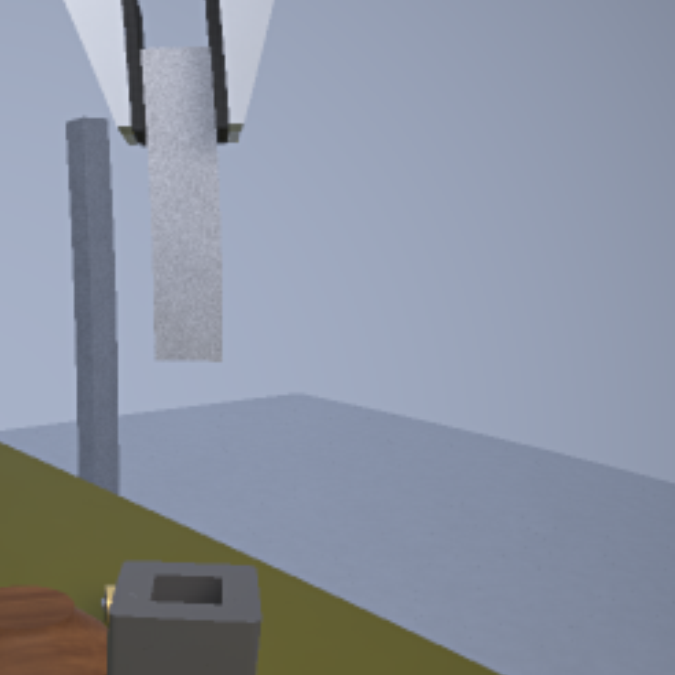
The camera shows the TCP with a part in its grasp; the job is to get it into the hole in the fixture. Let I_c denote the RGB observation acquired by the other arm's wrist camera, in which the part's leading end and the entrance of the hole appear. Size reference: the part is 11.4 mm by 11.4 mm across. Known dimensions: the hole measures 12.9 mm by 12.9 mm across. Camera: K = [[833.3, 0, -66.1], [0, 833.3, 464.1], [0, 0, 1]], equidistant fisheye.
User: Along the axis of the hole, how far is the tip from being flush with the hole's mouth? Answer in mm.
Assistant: 42.4 mm
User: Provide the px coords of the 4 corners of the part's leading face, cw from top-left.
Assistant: (158,352), (221,353), (222,361), (154,360)
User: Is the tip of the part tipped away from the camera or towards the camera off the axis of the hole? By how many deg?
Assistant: Away, 0.2 degrees
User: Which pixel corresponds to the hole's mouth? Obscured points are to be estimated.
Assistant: (187,588)
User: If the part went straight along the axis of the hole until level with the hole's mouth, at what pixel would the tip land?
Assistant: (184,588)
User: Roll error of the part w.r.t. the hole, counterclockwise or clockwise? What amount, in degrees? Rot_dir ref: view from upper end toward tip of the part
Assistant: 0.0 degrees
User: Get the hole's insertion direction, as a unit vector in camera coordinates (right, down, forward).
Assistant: [0.06, 0.97, 0.24]
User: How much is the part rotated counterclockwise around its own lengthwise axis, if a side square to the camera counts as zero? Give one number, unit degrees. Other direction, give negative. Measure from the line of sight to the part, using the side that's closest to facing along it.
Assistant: -1.3
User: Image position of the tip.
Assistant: (189,356)
